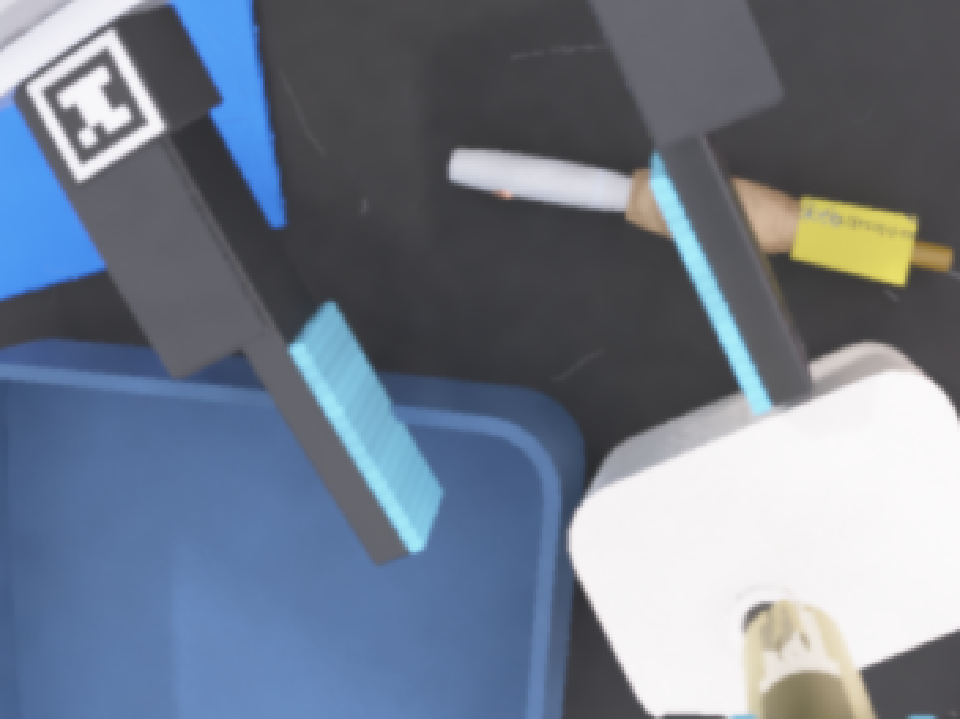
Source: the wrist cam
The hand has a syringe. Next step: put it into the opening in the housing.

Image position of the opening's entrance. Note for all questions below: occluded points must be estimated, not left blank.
(767, 627)
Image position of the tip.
(784, 611)
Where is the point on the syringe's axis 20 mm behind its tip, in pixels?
(794, 654)
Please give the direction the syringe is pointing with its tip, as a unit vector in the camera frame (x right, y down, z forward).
[-0.01, -0.21, 0.98]
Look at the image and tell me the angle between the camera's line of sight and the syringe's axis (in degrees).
16
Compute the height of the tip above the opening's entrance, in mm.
4.6
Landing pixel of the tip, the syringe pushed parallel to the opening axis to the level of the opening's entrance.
(783, 600)
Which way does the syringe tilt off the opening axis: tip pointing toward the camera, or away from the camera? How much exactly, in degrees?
3° away
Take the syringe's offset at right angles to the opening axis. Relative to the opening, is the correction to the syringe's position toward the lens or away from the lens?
Away from the lens
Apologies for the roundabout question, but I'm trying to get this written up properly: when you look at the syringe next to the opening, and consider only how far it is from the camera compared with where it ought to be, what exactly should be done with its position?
Move it farther from the camera
